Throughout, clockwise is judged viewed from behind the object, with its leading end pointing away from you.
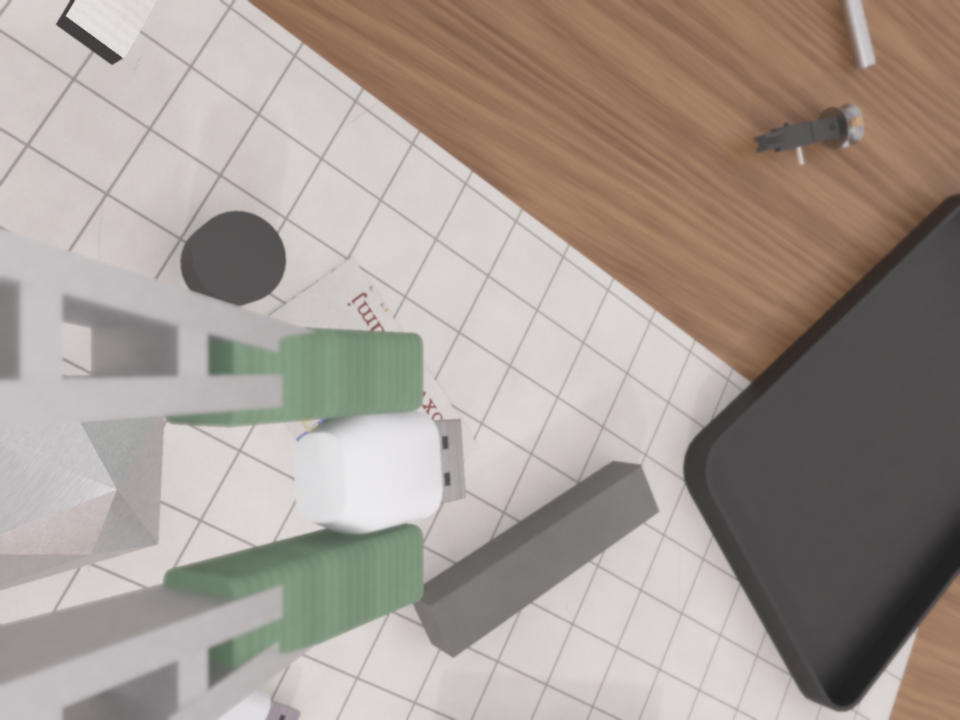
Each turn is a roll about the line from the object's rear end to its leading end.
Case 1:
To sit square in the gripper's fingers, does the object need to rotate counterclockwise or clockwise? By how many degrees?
Clockwise, 5.0°
